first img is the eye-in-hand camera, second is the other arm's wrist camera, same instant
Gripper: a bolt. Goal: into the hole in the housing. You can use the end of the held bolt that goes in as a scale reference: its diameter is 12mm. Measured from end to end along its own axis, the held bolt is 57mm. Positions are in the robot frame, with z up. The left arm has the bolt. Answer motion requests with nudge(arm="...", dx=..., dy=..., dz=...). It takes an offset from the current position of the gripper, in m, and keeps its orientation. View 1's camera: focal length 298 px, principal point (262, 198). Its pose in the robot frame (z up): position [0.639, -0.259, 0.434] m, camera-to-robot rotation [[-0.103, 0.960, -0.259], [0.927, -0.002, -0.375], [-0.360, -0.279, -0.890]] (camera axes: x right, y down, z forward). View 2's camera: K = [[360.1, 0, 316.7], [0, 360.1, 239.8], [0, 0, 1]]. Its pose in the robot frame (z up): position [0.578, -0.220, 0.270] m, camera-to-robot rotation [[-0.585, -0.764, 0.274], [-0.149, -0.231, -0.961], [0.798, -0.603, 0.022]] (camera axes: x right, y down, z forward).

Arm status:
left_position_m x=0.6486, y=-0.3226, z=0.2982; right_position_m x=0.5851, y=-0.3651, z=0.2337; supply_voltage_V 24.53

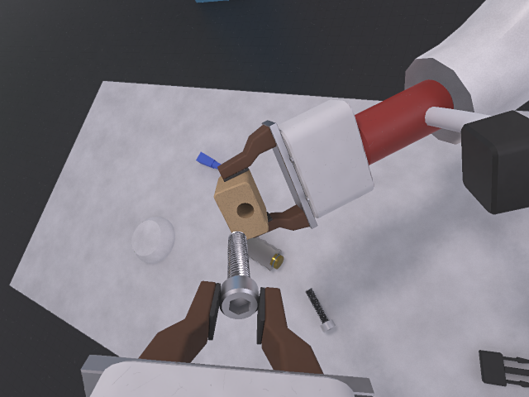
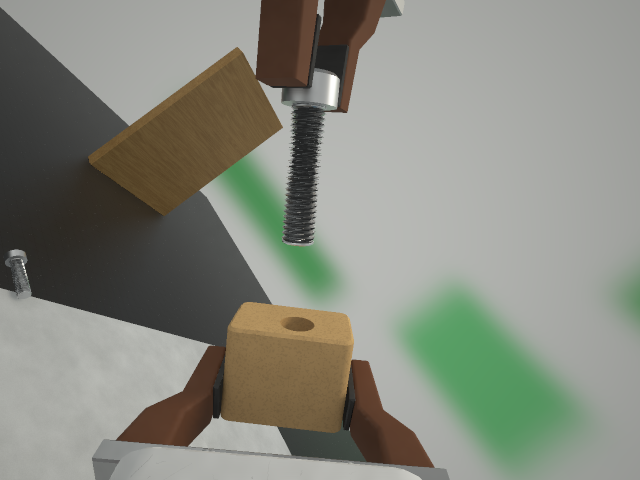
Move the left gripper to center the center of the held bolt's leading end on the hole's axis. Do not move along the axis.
nudge(arm="left", dx=-0.0050, dy=0.0053, dz=0.0016)

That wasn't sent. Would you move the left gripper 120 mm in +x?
nudge(arm="left", dx=0.1200, dy=0.0000, dz=0.0000)

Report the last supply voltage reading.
24.53 V
